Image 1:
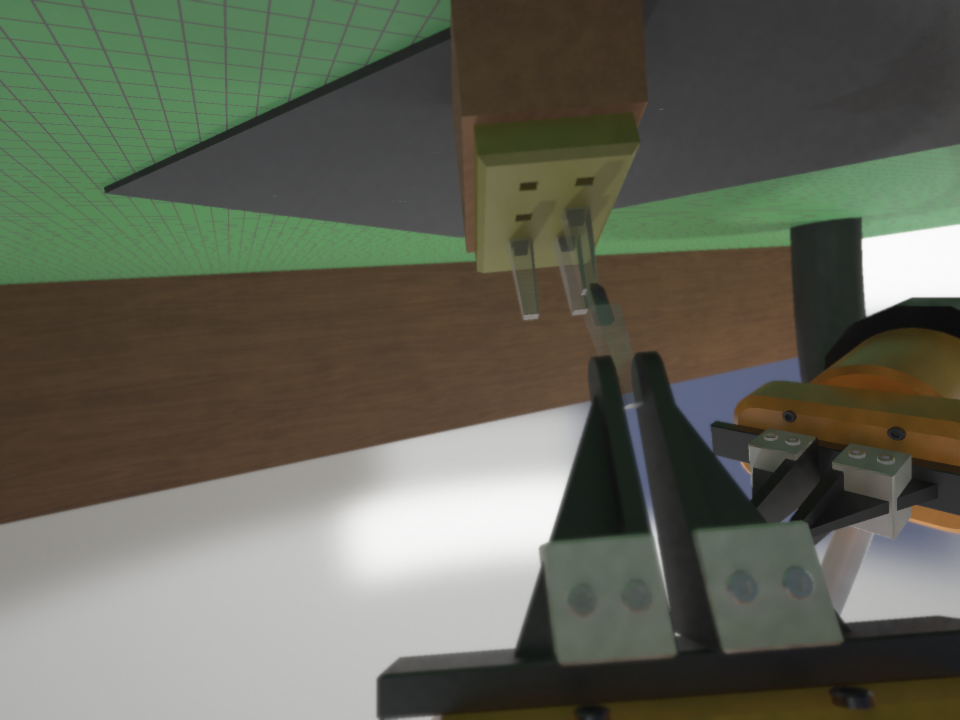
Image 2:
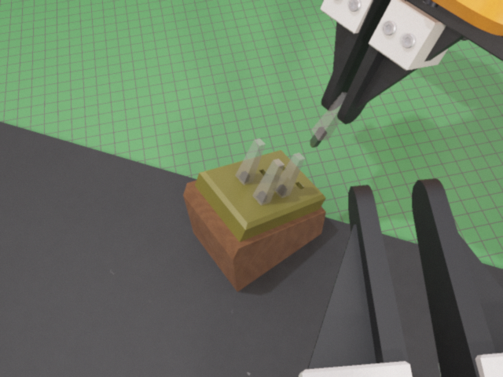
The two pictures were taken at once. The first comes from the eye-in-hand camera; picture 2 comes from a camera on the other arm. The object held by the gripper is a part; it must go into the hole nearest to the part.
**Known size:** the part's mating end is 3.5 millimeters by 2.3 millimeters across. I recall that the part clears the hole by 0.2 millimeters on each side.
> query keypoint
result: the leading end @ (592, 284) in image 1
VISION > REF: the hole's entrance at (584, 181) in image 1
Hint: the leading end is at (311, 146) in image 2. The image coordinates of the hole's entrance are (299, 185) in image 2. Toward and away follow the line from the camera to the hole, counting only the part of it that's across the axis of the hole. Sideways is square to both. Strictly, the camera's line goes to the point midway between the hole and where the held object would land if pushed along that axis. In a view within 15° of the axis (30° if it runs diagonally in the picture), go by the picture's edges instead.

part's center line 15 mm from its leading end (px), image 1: (613, 345)
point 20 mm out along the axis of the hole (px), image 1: (601, 259)
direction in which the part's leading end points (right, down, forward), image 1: [-0.20, -0.91, 0.37]
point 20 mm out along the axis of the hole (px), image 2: (317, 153)
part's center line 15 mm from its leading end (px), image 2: (330, 120)
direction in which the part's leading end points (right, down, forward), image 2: [-0.42, 0.64, 0.65]
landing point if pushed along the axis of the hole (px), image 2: (291, 185)
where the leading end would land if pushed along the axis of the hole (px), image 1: (574, 193)

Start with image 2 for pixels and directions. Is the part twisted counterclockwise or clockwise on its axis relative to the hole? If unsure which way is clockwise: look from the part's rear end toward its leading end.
clockwise

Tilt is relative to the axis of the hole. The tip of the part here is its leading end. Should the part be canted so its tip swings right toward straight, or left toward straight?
Right

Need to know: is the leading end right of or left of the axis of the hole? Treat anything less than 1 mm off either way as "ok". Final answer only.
left

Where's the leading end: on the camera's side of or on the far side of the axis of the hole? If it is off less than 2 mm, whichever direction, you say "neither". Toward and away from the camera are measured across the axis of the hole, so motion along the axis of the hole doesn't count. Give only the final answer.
camera's side

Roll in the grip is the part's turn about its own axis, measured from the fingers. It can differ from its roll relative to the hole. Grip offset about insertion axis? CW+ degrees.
+16.3°

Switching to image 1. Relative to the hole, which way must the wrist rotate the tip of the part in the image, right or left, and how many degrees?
Right, 6.4 degrees

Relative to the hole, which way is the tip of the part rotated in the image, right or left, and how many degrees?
Left, 6.4 degrees
